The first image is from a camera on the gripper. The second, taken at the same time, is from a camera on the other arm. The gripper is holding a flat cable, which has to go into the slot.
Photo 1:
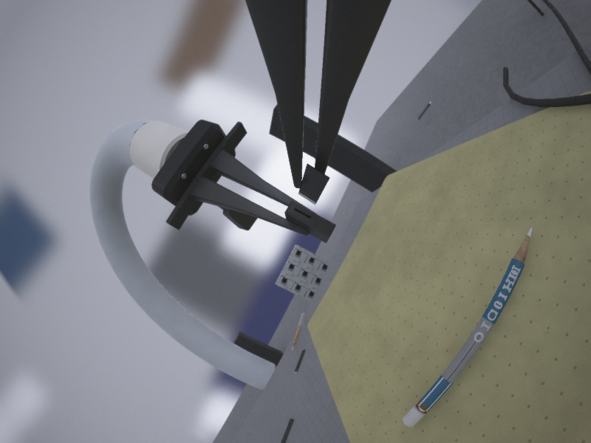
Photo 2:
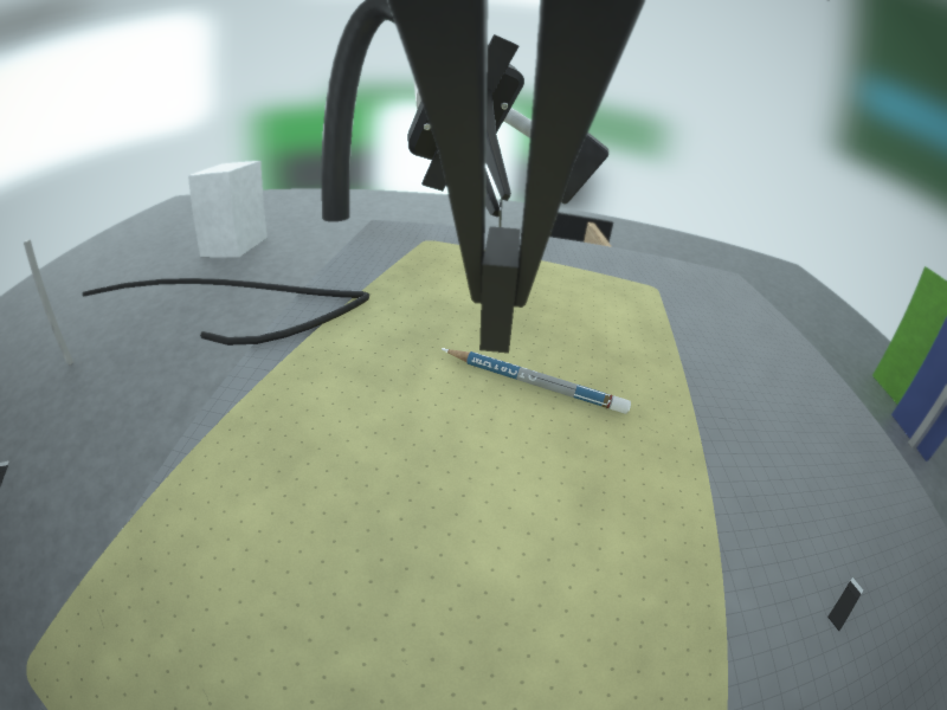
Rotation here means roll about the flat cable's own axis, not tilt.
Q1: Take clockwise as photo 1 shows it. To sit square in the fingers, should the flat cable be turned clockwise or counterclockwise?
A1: counterclockwise
